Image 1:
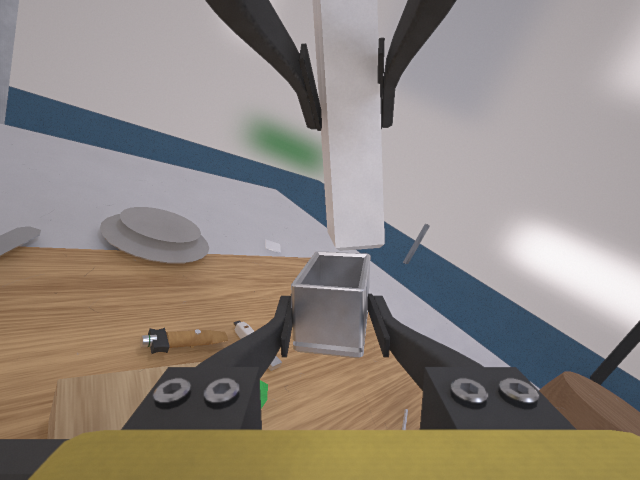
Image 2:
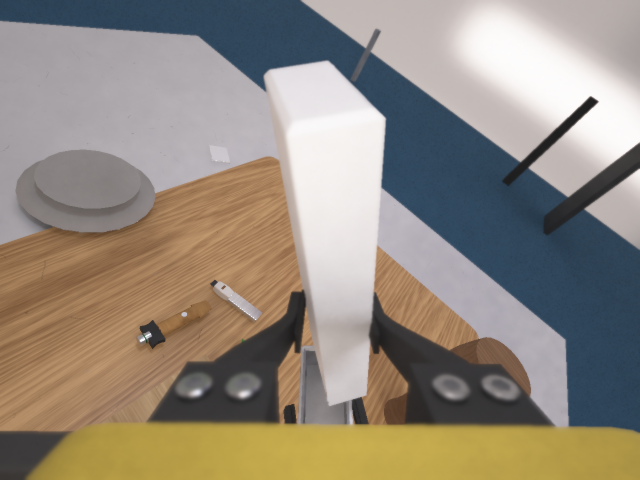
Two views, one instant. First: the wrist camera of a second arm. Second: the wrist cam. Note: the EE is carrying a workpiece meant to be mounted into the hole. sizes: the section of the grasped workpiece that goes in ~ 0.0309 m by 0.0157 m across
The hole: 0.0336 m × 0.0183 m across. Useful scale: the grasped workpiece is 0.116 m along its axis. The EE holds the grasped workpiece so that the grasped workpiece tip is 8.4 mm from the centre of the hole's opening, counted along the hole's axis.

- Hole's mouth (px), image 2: [325, 386]
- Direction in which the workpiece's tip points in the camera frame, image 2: [0.07, 0.72, 0.69]
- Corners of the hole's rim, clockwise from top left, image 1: [319, 252], [364, 254], [358, 286], [299, 282]
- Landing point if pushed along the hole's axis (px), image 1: [352, 262]
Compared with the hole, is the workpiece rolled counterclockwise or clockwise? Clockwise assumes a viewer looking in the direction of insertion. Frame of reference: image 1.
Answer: Counterclockwise
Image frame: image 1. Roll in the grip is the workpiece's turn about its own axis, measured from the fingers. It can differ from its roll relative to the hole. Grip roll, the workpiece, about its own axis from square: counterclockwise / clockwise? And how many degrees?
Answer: 14 degrees counterclockwise
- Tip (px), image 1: [352, 241]
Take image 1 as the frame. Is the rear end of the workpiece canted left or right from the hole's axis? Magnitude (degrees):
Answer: 4 degrees left
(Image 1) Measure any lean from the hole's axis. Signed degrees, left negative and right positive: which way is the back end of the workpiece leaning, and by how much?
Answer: -4°
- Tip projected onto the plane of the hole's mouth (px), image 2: [336, 373]
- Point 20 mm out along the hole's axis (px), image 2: [325, 368]
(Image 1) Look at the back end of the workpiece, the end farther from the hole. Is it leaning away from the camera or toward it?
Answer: Away
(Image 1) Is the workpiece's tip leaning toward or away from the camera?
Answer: It's leaning toward the camera.
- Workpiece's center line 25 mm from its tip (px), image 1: [349, 170]
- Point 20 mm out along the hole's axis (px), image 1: [336, 211]
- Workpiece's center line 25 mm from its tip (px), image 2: [334, 336]
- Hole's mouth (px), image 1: [335, 267]
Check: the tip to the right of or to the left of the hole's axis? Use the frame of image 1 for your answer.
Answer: Right
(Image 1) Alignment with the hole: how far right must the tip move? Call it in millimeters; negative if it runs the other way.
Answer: -5.9
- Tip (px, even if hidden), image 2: [337, 365]
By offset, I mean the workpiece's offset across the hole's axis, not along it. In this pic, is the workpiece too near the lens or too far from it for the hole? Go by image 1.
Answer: Too far
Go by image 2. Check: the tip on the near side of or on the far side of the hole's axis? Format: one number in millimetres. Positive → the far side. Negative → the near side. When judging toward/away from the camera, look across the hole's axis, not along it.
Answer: 6.2
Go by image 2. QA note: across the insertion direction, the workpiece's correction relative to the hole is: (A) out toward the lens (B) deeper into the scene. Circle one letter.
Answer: A
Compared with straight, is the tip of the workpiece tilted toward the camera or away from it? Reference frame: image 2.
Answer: The tip is tilted 2° toward the camera.
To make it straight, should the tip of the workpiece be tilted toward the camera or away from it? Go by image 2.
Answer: The tip should be tilted 2° away from the camera.
